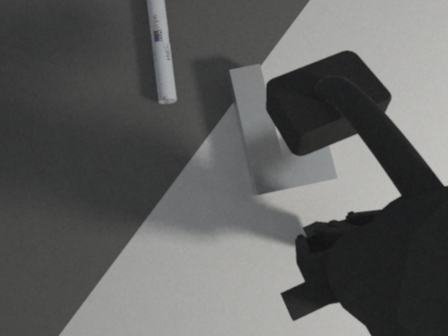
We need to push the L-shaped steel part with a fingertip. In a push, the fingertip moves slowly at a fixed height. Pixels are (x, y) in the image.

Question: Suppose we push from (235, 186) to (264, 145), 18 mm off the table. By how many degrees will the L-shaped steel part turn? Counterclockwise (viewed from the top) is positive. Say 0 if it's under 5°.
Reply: 12
